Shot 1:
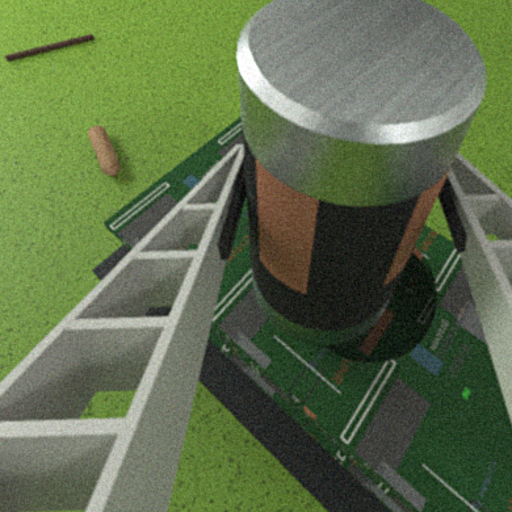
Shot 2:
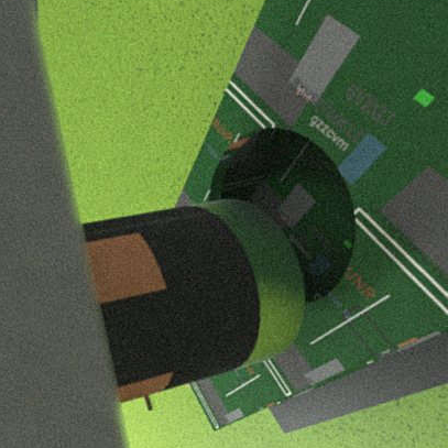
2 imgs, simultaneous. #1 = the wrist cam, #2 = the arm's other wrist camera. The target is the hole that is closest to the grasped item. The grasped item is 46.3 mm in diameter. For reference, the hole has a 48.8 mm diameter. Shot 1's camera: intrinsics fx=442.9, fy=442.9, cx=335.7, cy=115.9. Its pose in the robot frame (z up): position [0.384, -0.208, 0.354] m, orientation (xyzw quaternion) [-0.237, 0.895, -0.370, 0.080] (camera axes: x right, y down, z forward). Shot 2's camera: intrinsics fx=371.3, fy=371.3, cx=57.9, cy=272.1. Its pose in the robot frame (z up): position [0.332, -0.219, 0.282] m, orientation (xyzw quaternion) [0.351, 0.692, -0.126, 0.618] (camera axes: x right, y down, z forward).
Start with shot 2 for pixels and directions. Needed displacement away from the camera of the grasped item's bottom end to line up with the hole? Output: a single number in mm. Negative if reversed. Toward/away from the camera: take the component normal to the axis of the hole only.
-7.8
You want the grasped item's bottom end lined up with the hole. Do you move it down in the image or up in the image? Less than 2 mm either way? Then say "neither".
up
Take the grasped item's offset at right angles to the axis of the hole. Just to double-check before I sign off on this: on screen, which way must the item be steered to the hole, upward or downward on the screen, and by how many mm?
Upward, 13.4 mm
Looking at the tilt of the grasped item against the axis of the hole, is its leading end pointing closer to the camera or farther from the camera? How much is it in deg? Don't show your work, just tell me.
2 deg farther
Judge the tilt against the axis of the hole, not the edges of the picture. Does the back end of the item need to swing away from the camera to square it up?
Yes
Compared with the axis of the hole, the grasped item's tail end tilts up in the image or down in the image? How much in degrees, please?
4 deg up
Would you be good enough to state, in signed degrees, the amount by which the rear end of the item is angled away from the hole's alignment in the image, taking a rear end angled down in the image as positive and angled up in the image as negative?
-4°
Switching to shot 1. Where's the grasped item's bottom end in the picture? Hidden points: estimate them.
(322,273)
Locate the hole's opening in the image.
(366,285)
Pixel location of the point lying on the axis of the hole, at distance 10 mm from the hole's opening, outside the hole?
(369,273)
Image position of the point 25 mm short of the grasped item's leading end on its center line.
(329,235)
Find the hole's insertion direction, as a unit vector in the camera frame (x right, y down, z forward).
[-0.03, 0.70, 0.71]
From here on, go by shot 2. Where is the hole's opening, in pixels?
(265,221)
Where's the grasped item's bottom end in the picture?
(239,278)
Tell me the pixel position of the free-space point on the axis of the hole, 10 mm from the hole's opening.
(235,229)
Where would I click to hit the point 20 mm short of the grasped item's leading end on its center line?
(178,292)
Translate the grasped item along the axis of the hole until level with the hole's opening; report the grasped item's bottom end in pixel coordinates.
(262,271)
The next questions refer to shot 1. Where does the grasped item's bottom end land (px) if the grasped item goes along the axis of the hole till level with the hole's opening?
(322,283)
